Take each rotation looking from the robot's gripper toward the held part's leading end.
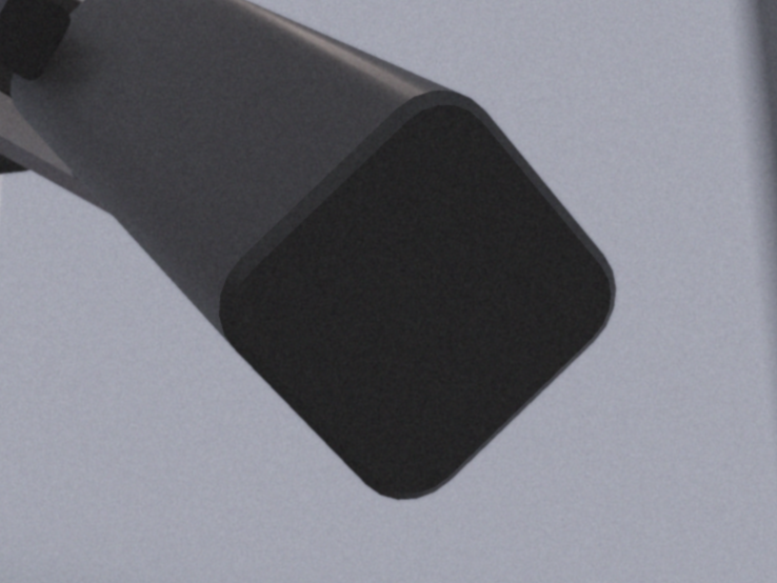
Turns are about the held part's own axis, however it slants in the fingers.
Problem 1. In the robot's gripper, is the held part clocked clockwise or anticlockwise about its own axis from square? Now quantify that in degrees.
16 degrees anticlockwise

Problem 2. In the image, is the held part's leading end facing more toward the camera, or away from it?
toward

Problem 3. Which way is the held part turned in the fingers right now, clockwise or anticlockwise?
anticlockwise
